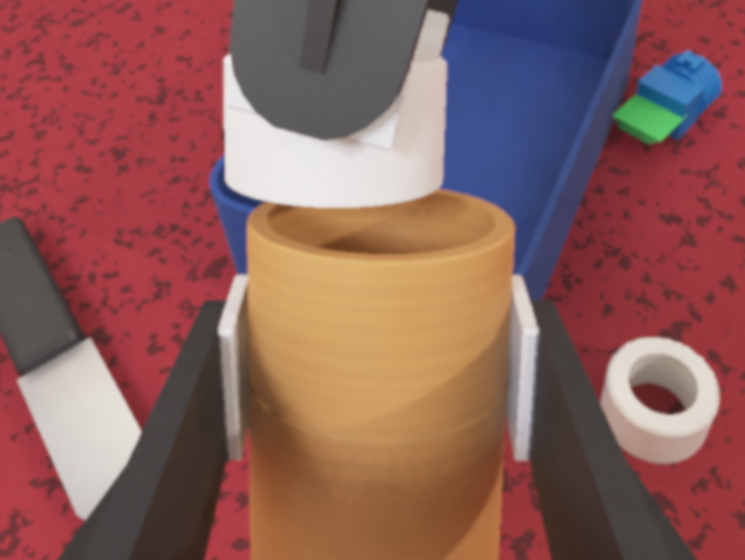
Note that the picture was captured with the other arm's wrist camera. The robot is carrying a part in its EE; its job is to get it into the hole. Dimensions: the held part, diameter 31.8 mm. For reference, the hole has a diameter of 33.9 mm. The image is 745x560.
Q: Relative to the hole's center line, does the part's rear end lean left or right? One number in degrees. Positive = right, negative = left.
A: 0

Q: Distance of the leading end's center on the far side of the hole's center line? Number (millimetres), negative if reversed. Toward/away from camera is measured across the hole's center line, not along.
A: 0

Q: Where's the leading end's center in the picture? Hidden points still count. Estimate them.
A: (334, 176)

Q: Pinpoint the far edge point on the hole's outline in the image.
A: (378, 187)

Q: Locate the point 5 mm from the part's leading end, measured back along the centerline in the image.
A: (335, 143)

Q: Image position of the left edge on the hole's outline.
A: (267, 215)

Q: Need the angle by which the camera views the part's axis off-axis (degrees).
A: 76

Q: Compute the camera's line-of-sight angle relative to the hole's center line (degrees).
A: 73

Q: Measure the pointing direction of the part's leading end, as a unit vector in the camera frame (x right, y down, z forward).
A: [-0.02, 0.98, 0.18]

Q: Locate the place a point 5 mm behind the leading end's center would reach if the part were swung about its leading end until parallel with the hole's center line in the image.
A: (335, 143)

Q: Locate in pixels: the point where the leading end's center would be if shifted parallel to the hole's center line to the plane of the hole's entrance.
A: (334, 215)

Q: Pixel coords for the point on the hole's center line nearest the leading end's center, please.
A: (381, 177)

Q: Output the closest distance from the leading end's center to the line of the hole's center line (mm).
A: 7
